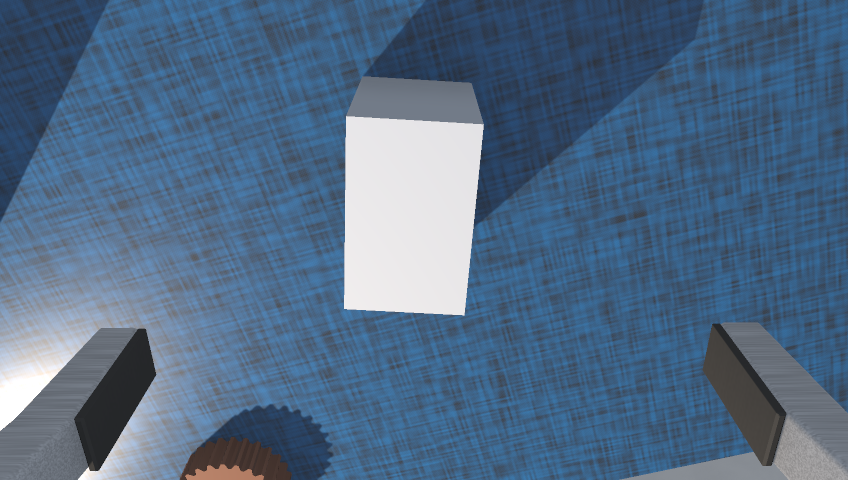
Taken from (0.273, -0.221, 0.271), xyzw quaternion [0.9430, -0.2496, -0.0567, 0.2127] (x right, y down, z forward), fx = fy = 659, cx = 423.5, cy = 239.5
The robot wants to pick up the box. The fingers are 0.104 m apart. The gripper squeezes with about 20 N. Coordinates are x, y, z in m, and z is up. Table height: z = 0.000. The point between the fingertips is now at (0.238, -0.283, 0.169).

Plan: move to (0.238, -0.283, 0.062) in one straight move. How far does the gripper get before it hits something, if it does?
All the way

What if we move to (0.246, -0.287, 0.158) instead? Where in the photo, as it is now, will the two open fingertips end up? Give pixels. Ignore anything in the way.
(214, 317) and (730, 313)

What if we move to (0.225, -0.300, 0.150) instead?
(183, 379) and (641, 375)

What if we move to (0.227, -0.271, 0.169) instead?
(61, 326) and (625, 321)

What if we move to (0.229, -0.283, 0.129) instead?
(182, 273) and (608, 269)

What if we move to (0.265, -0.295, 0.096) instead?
(345, 193) and (711, 189)
